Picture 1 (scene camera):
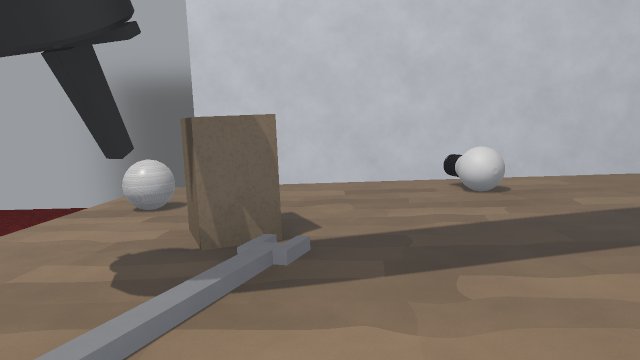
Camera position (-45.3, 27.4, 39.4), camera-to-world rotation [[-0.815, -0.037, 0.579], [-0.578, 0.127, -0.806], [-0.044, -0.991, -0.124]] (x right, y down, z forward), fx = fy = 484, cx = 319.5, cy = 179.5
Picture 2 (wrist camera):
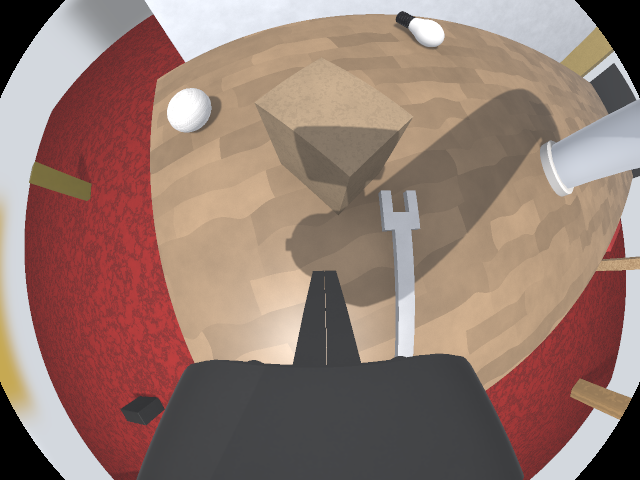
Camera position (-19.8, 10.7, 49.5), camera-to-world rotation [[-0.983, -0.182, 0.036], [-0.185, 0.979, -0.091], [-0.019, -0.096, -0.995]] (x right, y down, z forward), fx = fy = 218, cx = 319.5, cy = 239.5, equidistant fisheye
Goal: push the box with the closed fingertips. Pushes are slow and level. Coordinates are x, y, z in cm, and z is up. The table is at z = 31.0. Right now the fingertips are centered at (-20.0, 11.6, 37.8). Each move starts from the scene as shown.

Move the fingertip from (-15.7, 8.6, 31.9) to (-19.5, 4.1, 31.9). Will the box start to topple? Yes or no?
No

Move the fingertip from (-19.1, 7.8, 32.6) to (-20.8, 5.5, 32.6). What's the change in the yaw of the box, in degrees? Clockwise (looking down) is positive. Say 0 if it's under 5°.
-17

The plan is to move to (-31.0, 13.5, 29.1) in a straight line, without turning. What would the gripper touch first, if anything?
The wrench
